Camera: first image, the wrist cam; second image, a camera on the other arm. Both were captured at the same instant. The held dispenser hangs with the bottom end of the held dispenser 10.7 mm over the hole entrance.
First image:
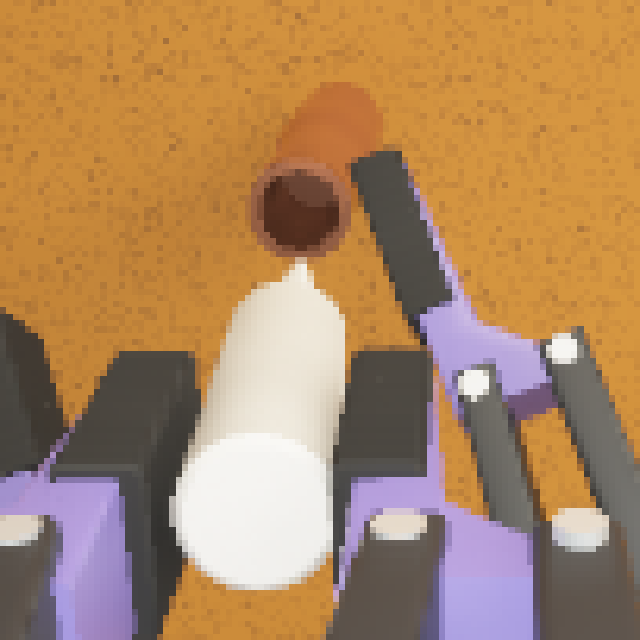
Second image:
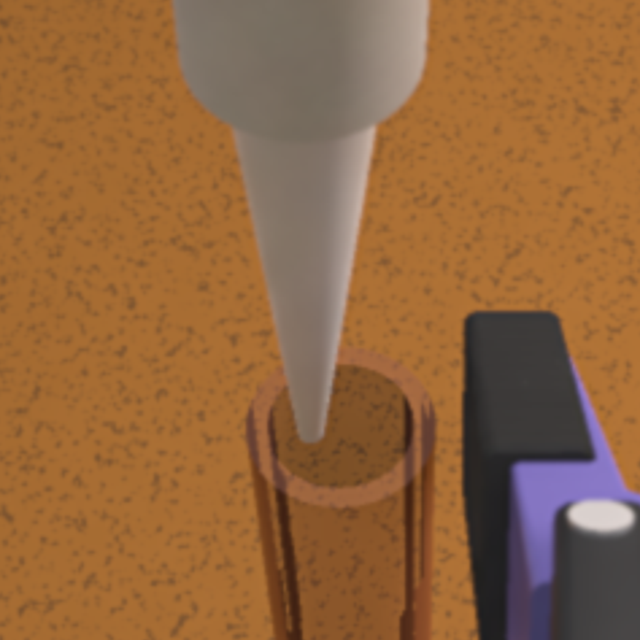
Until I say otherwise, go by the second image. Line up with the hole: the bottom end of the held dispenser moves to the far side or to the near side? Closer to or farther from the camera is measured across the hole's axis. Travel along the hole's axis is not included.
Far side
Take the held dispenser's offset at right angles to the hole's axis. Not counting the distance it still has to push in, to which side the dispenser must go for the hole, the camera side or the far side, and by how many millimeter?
To the far side, 7.4 mm.
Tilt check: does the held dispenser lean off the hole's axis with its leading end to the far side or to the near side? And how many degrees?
1° to the far side
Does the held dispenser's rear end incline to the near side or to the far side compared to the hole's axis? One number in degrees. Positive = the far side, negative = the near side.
-1
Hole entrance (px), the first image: [299, 210]
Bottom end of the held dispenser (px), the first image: [300, 267]
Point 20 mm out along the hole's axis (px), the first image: [290, 230]
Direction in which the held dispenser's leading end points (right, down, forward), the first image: [-0.12, -0.28, 0.95]
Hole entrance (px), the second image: [340, 424]
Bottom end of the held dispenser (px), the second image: [310, 432]
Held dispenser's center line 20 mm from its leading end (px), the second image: [308, 301]
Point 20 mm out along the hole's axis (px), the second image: [333, 299]
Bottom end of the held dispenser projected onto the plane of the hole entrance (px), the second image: [316, 494]
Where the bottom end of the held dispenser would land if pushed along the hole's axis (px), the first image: [304, 255]
